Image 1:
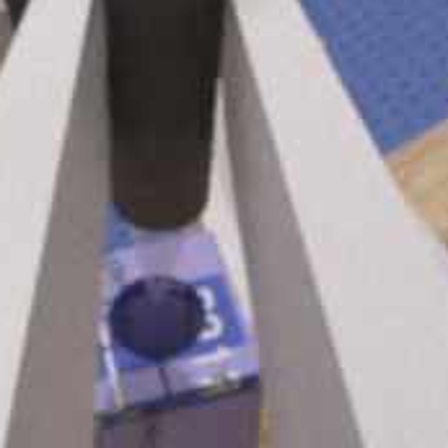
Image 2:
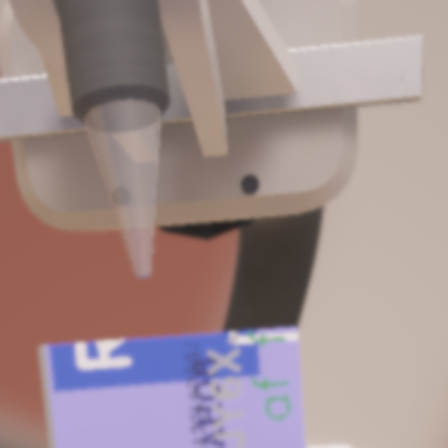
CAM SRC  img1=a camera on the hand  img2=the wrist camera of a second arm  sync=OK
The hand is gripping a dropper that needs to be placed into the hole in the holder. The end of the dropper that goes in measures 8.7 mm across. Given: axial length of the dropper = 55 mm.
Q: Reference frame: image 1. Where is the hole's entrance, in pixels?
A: (157, 315)
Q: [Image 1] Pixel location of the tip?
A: (157, 294)
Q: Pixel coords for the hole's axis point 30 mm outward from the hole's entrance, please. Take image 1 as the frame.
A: (151, 158)
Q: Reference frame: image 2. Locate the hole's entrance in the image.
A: (147, 349)
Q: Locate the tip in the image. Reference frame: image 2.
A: (143, 276)
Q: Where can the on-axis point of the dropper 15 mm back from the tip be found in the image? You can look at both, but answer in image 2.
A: (125, 140)
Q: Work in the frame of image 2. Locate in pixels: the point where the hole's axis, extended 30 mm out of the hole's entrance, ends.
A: (121, 68)
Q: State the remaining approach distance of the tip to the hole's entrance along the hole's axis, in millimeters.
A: 8.6 mm
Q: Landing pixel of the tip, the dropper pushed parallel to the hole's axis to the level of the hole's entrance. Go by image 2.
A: (150, 351)
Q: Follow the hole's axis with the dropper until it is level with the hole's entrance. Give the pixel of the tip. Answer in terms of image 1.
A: (158, 333)
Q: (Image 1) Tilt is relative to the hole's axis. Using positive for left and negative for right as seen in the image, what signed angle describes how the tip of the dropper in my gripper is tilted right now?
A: 2°
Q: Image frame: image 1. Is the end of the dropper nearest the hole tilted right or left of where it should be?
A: left
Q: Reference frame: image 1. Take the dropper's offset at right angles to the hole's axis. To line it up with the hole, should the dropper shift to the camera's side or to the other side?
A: the other side
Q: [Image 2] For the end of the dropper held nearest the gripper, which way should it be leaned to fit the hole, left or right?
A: right
